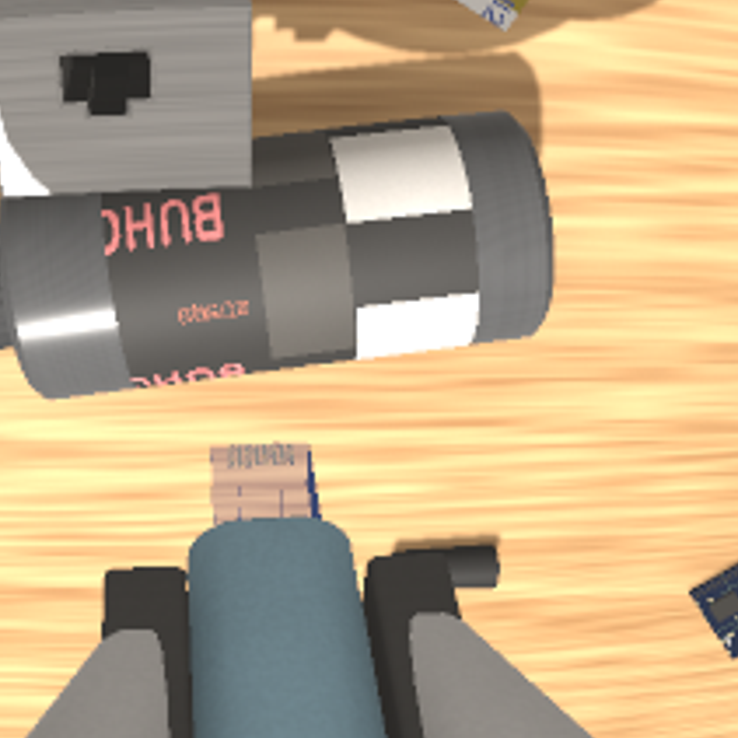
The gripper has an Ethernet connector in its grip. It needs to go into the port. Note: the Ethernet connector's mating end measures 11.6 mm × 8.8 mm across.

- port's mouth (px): [105, 76]
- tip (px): [259, 463]
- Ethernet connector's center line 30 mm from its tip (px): [281, 665]
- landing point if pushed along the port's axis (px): [238, 281]
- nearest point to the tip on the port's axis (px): [85, 222]
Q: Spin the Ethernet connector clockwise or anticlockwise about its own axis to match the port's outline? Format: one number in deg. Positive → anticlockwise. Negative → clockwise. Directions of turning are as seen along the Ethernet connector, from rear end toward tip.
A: 0
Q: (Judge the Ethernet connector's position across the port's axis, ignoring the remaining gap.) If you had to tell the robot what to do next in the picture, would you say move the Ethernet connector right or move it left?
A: I'd say move it left.
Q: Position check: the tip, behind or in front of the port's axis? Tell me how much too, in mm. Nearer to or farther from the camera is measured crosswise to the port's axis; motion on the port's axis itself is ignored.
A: behind, 33.2 mm
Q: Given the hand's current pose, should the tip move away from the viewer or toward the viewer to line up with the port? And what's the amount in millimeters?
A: toward, 33.2 mm
